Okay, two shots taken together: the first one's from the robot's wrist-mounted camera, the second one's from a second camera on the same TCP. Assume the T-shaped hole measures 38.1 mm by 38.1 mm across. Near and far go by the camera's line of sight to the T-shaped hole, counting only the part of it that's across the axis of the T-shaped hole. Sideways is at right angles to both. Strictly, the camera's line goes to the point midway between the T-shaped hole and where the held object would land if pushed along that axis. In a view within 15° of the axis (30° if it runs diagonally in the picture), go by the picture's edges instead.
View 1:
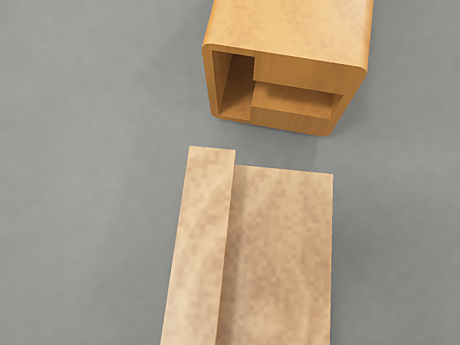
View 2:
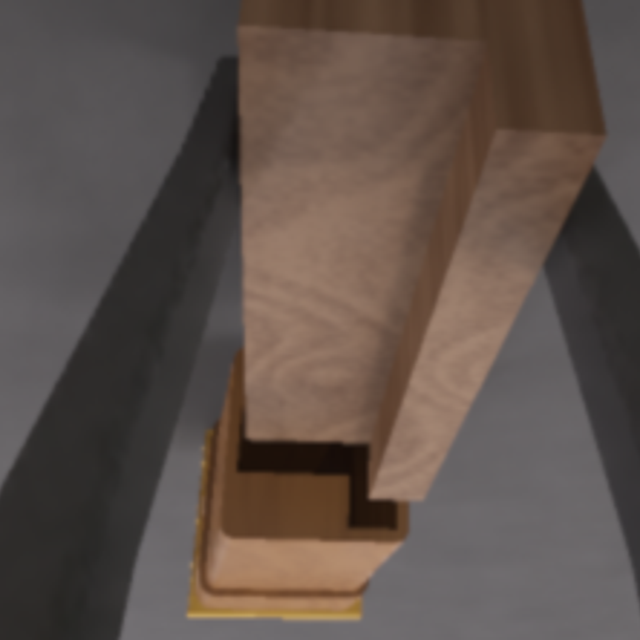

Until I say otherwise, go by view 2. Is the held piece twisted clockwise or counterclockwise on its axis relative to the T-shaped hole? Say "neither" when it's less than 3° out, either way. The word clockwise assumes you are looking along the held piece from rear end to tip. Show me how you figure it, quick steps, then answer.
Across its tip, its midline runs from (249, 402) to (420, 408)
Matched to the T-shaped hole, that would run from (249, 403) to (420, 406)
So it's rolled about 1° clockwise
=> neither
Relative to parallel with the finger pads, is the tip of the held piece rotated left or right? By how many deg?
6° left
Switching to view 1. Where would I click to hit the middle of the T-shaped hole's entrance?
(275, 97)
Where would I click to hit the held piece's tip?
(260, 175)
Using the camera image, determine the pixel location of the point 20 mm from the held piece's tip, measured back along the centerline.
(255, 245)
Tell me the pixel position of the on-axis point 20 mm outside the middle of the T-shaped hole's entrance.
(264, 156)
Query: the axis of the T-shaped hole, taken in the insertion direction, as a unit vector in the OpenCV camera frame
[0.19, -0.93, 0.30]
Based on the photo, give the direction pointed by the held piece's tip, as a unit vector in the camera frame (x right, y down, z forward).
[0.10, -0.95, 0.30]
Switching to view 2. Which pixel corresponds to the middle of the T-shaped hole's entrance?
(318, 440)
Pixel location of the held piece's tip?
(335, 405)
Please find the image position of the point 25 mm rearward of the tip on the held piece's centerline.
(343, 362)
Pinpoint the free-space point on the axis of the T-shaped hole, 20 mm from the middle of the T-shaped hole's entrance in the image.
(331, 413)
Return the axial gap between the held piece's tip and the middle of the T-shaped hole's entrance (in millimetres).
25.8
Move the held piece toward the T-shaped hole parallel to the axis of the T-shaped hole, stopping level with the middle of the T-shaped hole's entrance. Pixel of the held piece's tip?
(319, 440)
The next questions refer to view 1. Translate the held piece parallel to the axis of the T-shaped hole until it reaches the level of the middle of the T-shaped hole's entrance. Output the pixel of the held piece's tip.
(274, 97)
